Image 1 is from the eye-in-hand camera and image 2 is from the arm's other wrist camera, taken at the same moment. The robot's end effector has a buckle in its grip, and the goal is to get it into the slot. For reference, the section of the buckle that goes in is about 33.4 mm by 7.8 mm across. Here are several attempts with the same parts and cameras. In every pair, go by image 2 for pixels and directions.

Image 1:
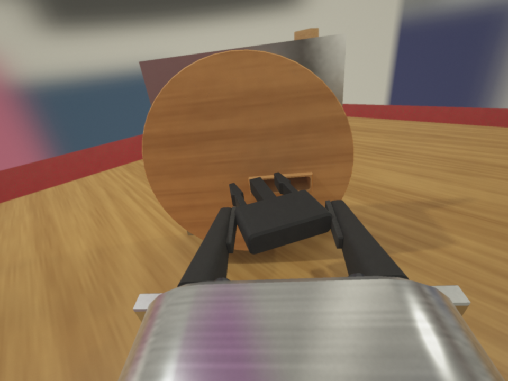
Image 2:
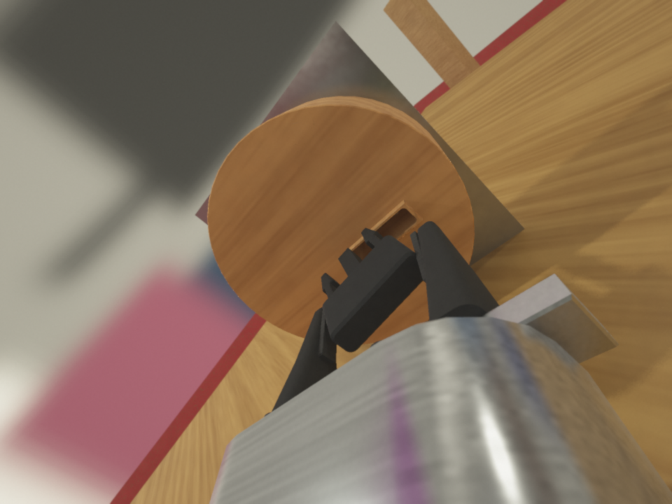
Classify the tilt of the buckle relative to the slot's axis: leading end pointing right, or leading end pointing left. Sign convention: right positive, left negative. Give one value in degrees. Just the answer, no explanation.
-15.6
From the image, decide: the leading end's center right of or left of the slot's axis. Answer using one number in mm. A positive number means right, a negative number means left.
-13.3
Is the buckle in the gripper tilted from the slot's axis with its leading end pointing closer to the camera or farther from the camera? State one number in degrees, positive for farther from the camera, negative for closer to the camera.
14.0
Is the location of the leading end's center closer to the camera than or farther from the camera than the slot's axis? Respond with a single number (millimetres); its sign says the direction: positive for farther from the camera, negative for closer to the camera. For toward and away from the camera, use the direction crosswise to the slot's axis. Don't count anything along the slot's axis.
7.8
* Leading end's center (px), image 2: (349, 258)
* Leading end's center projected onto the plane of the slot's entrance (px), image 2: (350, 251)
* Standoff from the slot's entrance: 5.6 mm

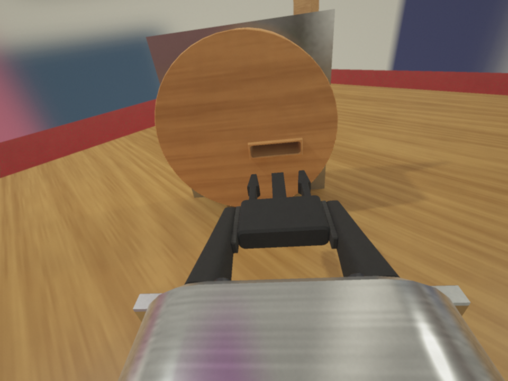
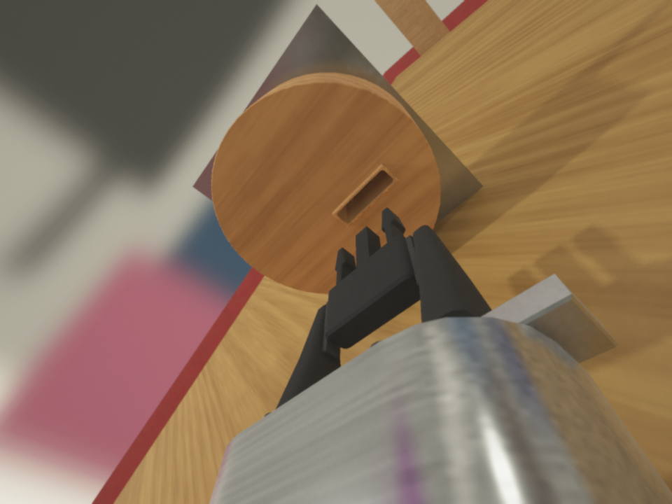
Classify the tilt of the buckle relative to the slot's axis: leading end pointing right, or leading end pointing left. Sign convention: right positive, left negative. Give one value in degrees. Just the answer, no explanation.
0.0
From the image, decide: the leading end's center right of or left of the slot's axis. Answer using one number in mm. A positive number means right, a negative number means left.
0.0
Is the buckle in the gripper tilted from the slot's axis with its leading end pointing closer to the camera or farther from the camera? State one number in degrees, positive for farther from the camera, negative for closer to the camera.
0.0
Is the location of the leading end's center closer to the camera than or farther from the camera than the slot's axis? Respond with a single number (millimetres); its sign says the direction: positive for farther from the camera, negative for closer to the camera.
0.0
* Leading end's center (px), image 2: (367, 235)
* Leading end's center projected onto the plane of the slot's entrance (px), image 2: (364, 198)
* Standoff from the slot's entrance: 38.1 mm
